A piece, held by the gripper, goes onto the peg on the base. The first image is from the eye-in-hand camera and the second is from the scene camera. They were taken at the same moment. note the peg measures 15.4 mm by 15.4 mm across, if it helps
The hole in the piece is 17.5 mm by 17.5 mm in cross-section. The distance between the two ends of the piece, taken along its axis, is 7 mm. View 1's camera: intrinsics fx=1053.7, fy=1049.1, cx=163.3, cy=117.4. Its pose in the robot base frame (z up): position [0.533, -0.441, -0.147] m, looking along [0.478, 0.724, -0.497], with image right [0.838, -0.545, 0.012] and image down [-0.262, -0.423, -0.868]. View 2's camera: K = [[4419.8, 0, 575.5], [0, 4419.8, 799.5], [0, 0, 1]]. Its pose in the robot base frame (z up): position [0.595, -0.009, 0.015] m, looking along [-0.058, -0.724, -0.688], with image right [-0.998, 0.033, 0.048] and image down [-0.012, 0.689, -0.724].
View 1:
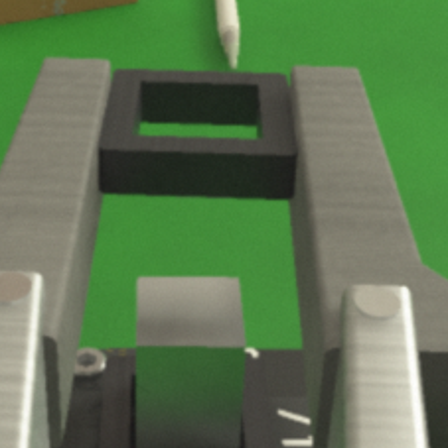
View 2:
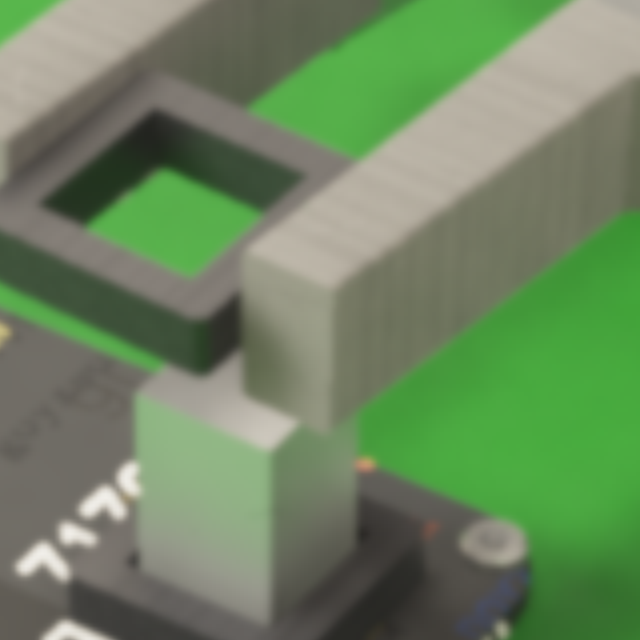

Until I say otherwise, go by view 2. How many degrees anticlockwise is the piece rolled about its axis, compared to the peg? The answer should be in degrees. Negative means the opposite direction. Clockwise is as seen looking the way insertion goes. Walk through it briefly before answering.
Across its bottom, its midline runs from [62, 198] to [293, 305]
Matched to the peg, that would run from [57, 202] to [297, 301]
So it's rolled about 3° clockwise
Answer: -3

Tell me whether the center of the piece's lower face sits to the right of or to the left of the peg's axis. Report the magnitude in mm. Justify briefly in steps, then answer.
Bottom at [176, 251], peg at [247, 380]
Gap along the axis ≈ 21.0 mm
Pushed straight on, it lands at [179, 431]
Its miss has a component of 68.6 px to the left
Scale that way ≈ 10.57 px/mm
Offset = 68.6 / 10.57 = 6.5 mm
Answer: 6.5 mm left

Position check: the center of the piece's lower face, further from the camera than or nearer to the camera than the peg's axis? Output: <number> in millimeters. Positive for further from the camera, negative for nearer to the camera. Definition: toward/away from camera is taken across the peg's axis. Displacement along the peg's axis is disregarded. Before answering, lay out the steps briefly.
View 2: bottom at [176, 251], peg at [247, 380]
View 1: bottom at [197, 152], peg at [189, 310]
Let g be the gap along the axis, d the offset away from view 2's camera, and s the offset to the right in view 2
s ≈ -6.5 mm
In view 2 it looks 11.6 mm out along the axis: 0.79 g + 0.62 d + 0.01 s = 11.6
In view 1 it looks 22.6 mm out along the axis: 0.76 g - 0.51 d - 0.39 s = 22.6
Solving: g = 21.0 mm, d = -8.0 mm
Answer: -8.0

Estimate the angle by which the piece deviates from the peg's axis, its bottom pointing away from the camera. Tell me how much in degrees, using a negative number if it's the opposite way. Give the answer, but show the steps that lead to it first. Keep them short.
Bottom at [176, 251]
10 mm back along its center line: [171, 164]
If it were straight, that would be at [174, 160]
The difference has a component of 3.1 px nearer to the camera
At about 6.55 px/mm, that's 3.1 / 6.55 = 0.5 mm
Its rear end leans asin(0.5 / 10) = 3° that way, so its bottom points further from the camera
Answer: 3

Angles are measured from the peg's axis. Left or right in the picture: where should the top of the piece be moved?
Right

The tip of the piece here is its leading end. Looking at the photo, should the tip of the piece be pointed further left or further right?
It should be pointed further left.
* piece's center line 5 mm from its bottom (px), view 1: [198, 121]
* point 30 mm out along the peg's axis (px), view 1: [195, 134]
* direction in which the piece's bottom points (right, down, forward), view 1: [-0.01, 0.89, 0.45]
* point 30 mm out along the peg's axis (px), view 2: [246, 119]
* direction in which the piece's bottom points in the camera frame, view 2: [-0.02, 0.69, 0.72]
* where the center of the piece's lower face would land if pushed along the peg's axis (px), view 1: [193, 267]
